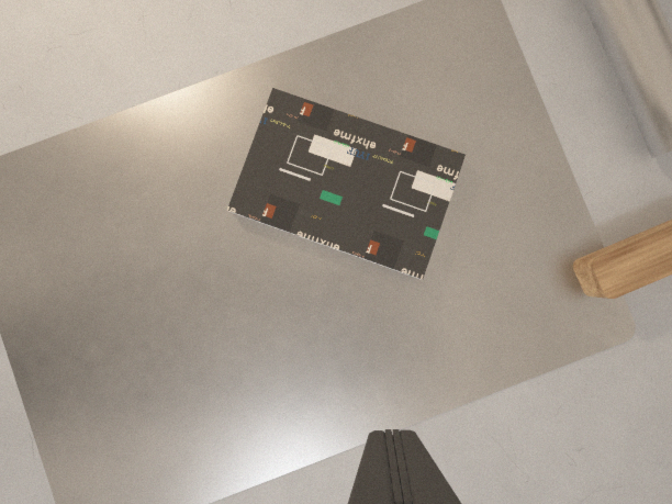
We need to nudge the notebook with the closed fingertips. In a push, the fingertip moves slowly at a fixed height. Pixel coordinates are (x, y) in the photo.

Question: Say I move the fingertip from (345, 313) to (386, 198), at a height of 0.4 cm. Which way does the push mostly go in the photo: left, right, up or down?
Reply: up

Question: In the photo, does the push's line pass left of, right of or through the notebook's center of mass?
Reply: Right of it

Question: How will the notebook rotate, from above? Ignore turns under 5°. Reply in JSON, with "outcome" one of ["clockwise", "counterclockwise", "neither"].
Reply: {"outcome": "counterclockwise"}
